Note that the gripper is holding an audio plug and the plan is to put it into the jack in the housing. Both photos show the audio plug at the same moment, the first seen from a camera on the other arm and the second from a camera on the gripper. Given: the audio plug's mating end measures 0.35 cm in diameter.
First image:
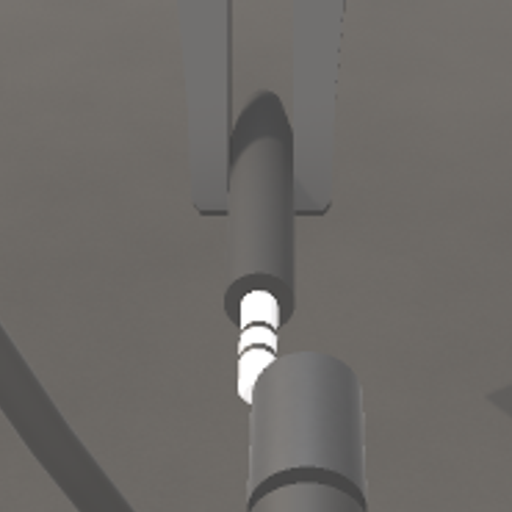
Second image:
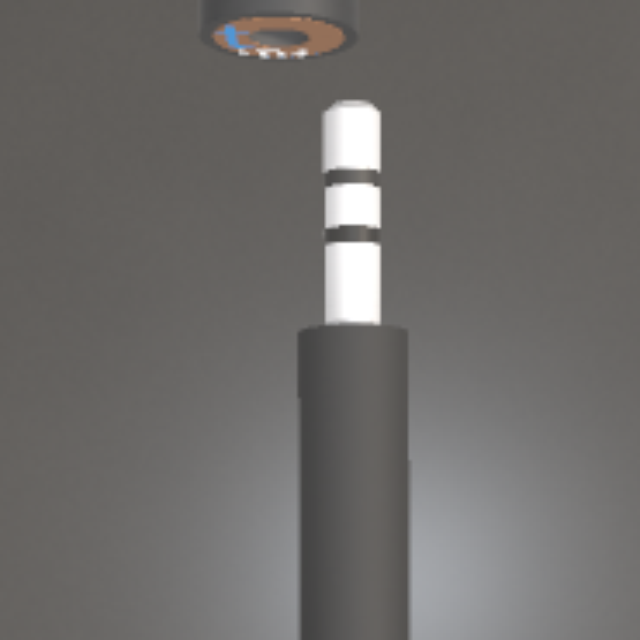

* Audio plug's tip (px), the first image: [257, 393]
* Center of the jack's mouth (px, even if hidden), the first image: [307, 396]
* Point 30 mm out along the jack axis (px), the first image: [307, 212]
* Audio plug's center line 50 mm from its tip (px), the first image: [263, 118]
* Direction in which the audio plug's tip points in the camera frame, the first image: [0.01, 0.71, -0.70]
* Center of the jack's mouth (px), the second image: [278, 37]
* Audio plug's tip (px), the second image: [352, 105]
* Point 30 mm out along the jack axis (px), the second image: [277, 531]
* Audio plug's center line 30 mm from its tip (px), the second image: [354, 589]
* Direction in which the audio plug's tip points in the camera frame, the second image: [-0.01, -1.00, -0.04]
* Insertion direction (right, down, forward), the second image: [0.00, -1.00, -0.04]
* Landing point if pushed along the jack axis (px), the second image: [352, 48]
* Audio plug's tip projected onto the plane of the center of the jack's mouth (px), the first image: [256, 417]
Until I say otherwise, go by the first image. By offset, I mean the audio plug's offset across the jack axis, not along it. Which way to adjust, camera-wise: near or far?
Near.
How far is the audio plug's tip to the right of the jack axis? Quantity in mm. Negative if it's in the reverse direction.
-4.4
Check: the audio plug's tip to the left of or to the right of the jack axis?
Left
